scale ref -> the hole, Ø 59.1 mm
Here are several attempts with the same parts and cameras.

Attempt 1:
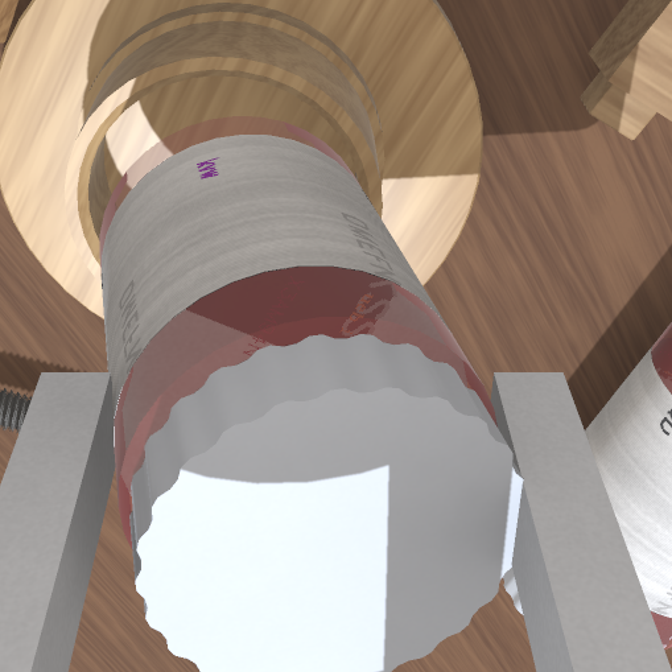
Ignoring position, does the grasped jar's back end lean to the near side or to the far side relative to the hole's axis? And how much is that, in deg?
3.4° to the near side
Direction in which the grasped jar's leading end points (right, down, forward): [-0.20, -0.48, 0.85]

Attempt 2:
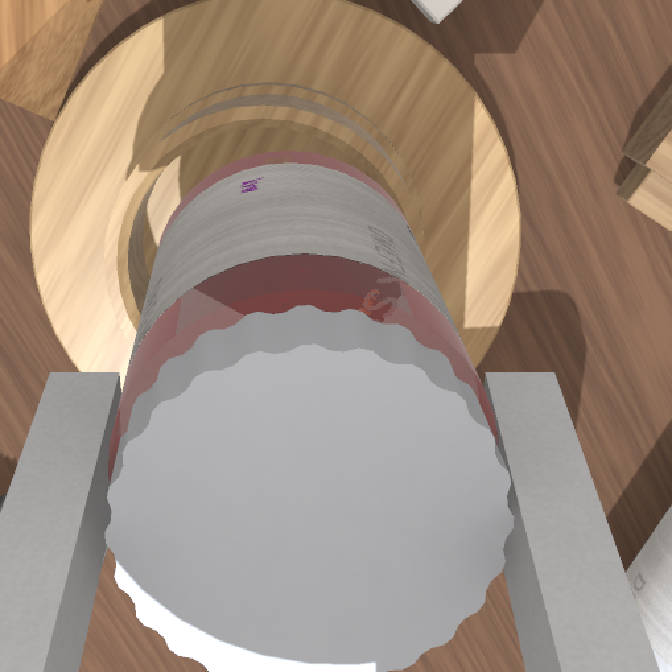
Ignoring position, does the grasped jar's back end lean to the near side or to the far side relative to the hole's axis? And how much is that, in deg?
5.1° to the far side
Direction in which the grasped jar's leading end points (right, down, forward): [-0.05, -0.36, 0.93]

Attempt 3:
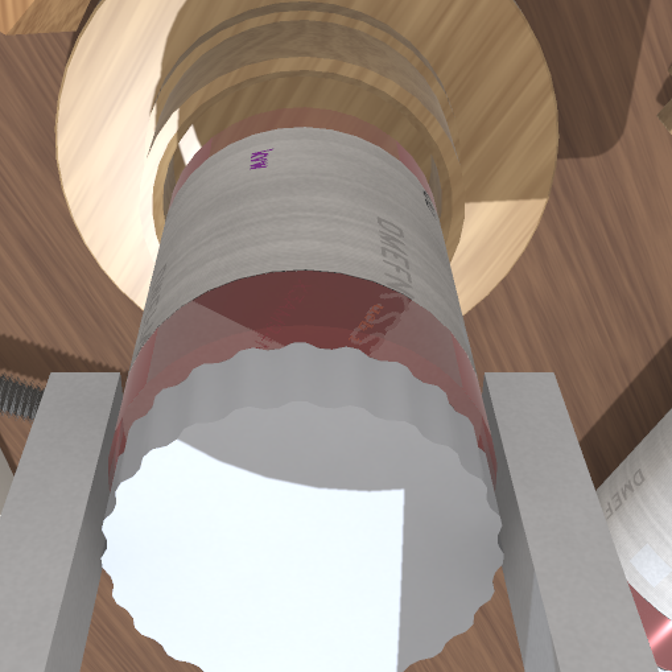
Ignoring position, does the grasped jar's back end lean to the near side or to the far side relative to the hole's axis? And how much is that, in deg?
0.0°
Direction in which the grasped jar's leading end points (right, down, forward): [0.00, -0.52, 0.86]

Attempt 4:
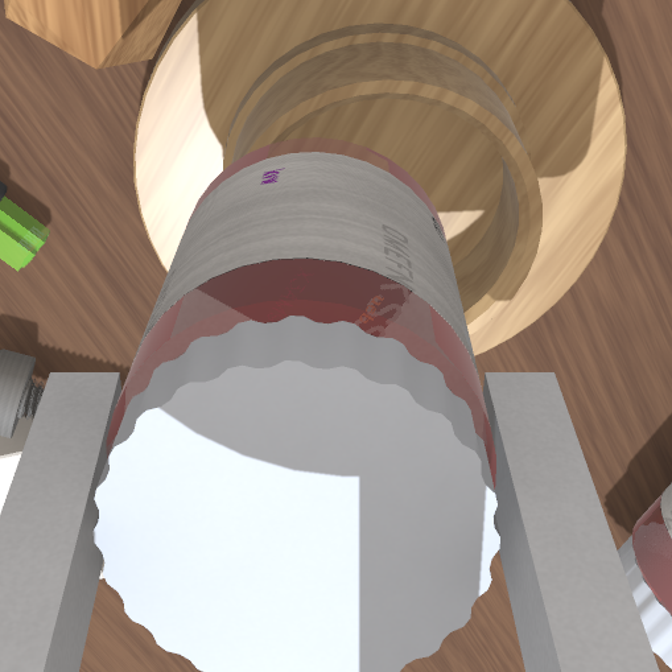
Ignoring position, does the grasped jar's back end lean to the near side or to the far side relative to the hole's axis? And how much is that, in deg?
7.2° to the near side
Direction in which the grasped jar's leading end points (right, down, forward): [0.04, -0.41, 0.91]

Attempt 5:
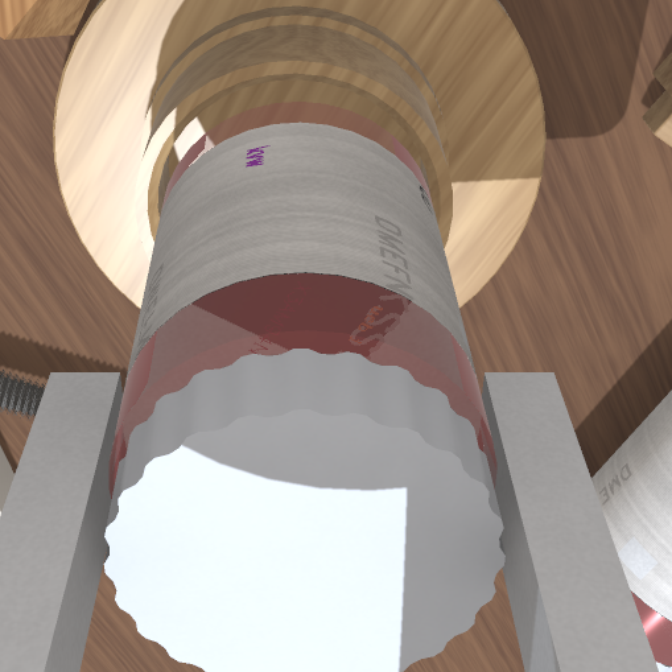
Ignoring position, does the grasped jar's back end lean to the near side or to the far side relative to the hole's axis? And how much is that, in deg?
1.4° to the far side
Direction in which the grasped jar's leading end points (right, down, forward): [-0.01, -0.54, 0.84]

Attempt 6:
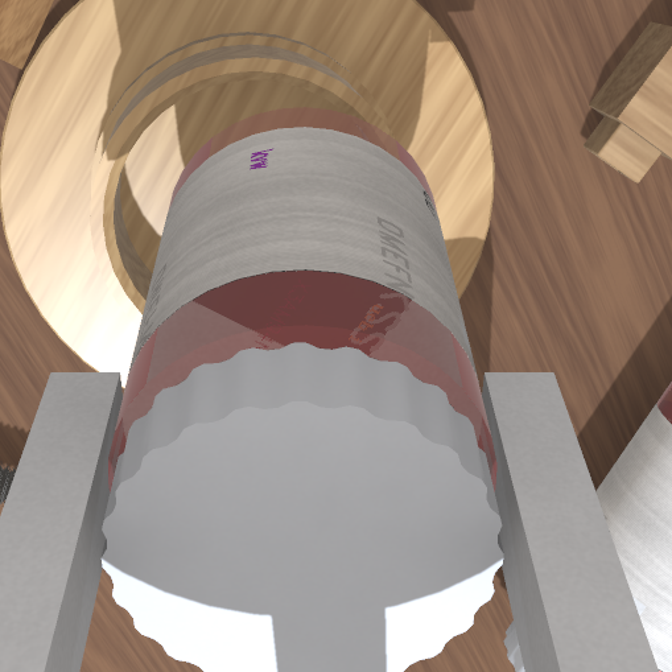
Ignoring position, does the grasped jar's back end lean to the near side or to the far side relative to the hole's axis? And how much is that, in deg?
10.3° to the far side
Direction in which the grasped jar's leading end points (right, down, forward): [0.00, -0.52, 0.86]

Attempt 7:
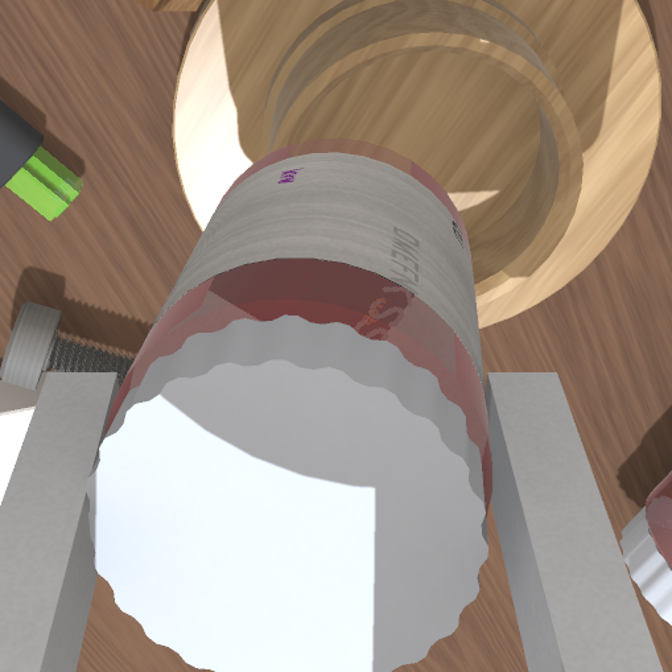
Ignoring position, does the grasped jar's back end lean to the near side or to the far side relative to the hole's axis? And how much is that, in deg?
8.0° to the near side
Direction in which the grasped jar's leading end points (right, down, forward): [0.11, -0.41, 0.91]
